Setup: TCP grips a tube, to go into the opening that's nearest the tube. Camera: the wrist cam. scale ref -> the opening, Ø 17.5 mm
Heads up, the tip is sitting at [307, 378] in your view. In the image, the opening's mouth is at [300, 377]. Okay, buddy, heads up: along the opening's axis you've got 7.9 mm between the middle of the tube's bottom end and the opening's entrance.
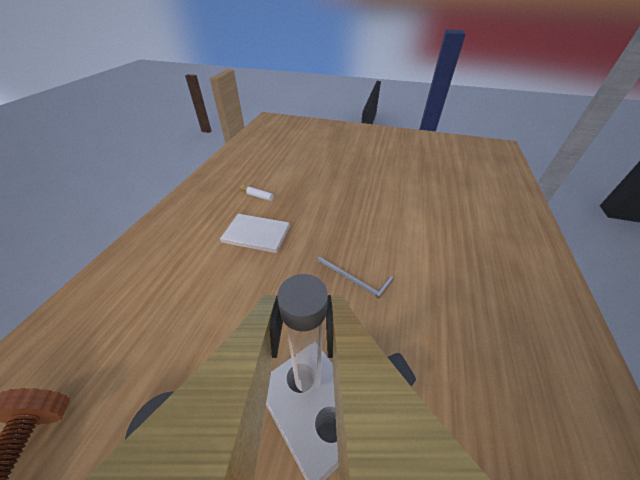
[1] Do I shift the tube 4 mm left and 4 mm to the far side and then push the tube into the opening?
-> Yes. It's already straight, so go ahead.

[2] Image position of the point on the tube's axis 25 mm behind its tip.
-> [306, 362]

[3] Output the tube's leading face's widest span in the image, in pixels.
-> 25

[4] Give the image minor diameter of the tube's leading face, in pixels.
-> 23

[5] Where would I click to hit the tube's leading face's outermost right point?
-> [319, 377]

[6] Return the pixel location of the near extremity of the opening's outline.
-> [301, 392]

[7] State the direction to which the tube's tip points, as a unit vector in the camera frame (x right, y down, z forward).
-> [0.00, 0.71, 0.70]

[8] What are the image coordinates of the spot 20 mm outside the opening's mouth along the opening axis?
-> [299, 365]

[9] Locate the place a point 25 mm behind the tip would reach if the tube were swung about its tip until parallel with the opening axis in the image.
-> [306, 362]

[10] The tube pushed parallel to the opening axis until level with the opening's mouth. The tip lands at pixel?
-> [308, 383]
